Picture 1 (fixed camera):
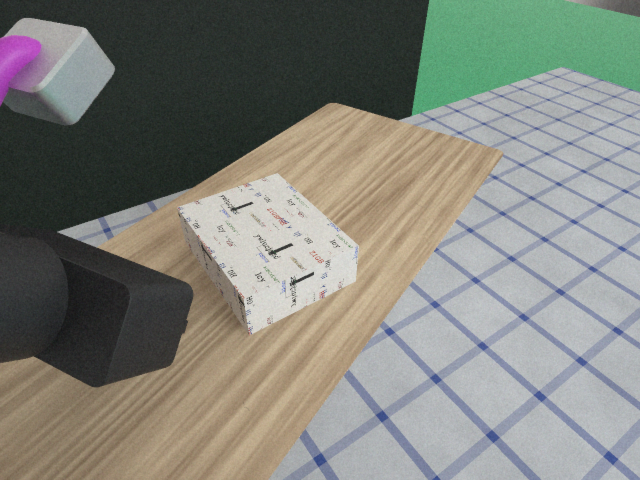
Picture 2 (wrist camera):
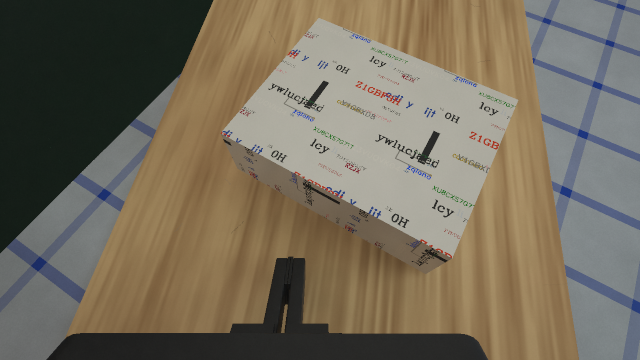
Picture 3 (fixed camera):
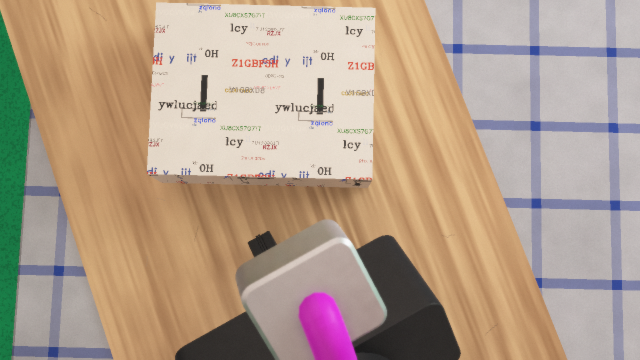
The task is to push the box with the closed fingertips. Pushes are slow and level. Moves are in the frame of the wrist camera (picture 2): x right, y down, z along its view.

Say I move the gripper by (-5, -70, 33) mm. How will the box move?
It slides, and turns clockwise by about 25° (seen from above).

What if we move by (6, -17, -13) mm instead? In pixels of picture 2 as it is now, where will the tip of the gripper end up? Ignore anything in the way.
(300, 237)
